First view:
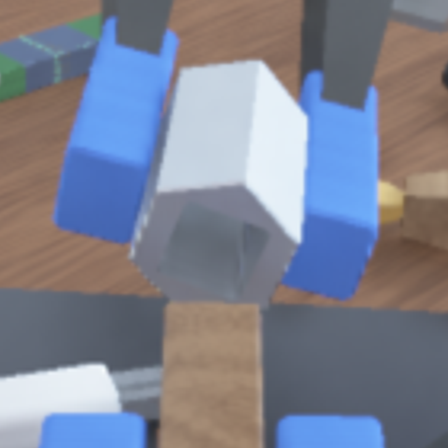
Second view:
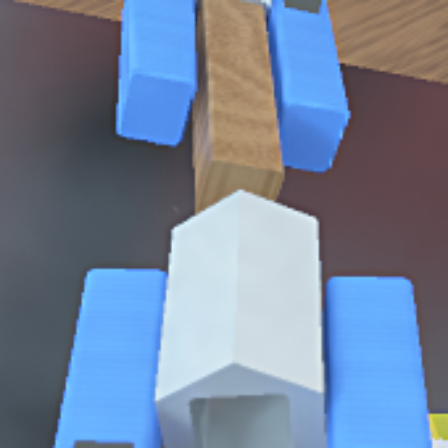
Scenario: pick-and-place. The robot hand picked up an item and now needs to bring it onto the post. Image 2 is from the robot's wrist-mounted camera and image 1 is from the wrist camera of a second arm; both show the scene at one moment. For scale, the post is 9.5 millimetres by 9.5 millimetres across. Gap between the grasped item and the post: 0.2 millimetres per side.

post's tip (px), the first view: (212, 341)
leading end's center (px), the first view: (213, 252)
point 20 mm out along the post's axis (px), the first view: (213, 234)
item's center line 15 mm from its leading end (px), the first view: (223, 181)
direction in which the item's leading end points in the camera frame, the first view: [-0.09, 0.69, -0.72]
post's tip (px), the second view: (239, 196)
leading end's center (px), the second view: (248, 254)
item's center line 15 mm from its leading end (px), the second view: (245, 341)
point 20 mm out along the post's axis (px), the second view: (247, 301)
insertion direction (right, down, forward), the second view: [-0.01, -0.71, 0.70]
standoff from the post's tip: 13.7 mm
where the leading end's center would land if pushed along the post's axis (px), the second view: (242, 185)
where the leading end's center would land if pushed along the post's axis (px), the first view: (212, 327)
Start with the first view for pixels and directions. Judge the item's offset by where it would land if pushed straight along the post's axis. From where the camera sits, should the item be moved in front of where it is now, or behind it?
behind
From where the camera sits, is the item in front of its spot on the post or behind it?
in front
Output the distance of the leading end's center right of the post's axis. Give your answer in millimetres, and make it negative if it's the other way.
0.0
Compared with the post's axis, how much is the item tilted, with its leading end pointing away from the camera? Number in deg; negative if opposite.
0
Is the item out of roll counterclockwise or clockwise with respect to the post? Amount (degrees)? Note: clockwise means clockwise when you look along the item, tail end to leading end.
20° counterclockwise
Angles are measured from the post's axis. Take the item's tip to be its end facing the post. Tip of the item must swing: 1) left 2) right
2
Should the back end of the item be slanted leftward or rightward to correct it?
It should be slanted leftward.
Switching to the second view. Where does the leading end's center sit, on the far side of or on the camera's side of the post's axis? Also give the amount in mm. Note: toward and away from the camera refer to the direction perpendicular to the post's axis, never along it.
1.7 mm to the camera's side
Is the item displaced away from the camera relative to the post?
No
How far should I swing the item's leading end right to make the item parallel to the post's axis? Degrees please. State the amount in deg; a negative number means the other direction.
-4
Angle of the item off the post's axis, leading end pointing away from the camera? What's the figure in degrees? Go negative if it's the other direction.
1
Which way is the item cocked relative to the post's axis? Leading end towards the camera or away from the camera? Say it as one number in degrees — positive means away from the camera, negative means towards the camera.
1
